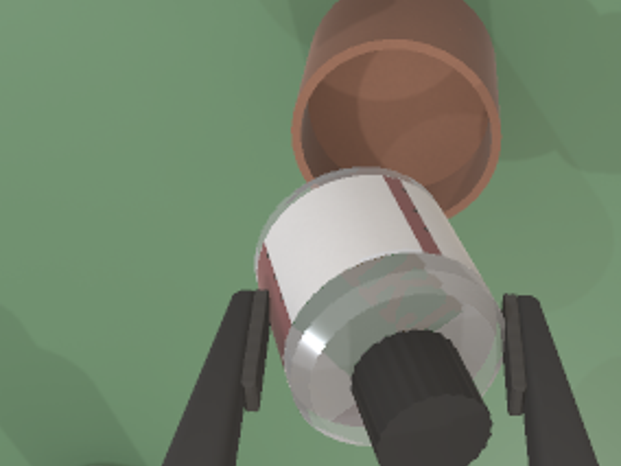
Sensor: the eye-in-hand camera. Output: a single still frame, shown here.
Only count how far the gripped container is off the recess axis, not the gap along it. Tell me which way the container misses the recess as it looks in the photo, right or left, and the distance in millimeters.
Left, 5.2 millimeters

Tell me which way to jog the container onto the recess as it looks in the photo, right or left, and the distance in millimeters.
Right, 5.2 millimeters

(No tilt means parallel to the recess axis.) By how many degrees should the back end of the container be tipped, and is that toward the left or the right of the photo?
18°, toward the left.

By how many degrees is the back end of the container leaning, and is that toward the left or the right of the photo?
18°, toward the right.

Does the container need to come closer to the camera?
Yes.
